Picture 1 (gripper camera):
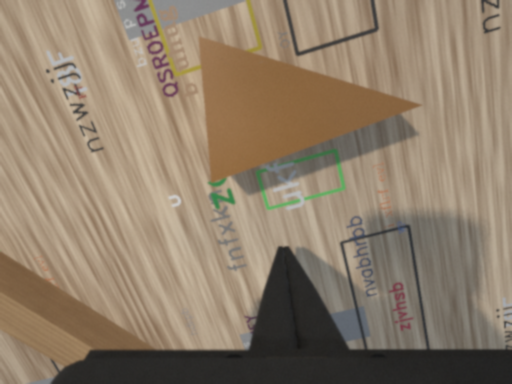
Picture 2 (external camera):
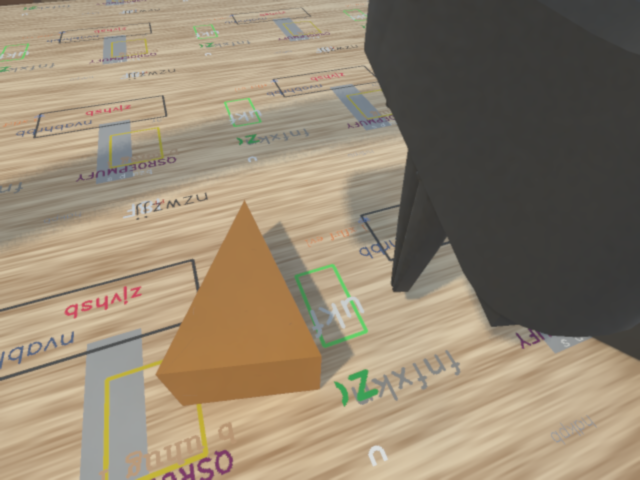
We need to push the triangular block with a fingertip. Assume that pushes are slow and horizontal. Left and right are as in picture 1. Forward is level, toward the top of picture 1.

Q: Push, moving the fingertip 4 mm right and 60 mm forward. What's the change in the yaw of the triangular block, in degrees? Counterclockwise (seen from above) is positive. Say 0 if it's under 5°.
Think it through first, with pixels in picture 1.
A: The push goes from [283, 251] to [295, 123].
In picture 1, it goes mostly up.
The center of mass is at [275, 109].
The push's line passes right of the center of mass.
Pushing up, right of the center of mass, turns it counterclockwise.
Answer: 12

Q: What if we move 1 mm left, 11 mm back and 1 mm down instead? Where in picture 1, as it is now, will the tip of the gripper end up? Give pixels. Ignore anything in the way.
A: [280, 270]

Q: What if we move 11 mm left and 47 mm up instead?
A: [260, 318]
